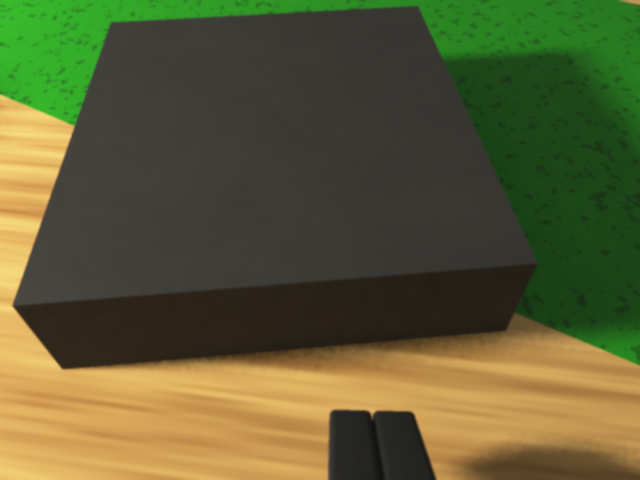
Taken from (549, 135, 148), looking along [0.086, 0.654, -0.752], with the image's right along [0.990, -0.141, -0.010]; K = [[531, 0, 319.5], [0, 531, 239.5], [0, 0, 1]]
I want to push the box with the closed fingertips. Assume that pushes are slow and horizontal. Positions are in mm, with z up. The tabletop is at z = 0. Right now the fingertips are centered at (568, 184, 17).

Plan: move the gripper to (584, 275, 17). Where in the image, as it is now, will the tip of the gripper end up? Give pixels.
(365, 179)

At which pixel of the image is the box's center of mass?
(275, 151)

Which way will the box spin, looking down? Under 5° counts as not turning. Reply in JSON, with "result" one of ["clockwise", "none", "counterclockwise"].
{"result": "counterclockwise"}

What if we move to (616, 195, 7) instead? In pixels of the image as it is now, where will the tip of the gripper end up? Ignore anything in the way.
(530, 381)

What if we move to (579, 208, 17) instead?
(395, 340)

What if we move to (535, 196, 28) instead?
(233, 383)
